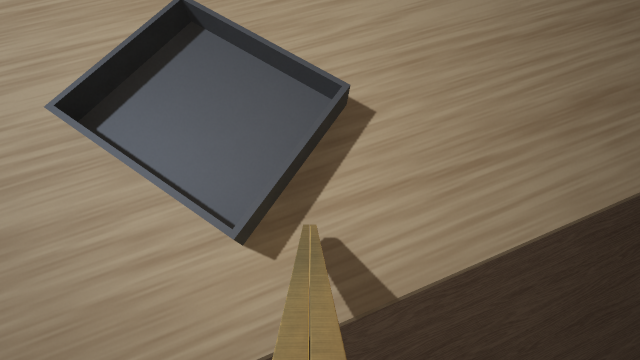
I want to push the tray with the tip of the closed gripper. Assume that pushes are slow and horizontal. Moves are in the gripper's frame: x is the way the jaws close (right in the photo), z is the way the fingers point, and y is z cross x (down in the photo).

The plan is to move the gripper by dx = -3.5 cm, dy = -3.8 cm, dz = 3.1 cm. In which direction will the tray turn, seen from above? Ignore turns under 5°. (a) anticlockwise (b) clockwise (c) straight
c

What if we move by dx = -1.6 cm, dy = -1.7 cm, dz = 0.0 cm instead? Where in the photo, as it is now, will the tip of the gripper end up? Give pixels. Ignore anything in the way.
(281, 205)

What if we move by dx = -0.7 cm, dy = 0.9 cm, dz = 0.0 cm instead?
(298, 246)
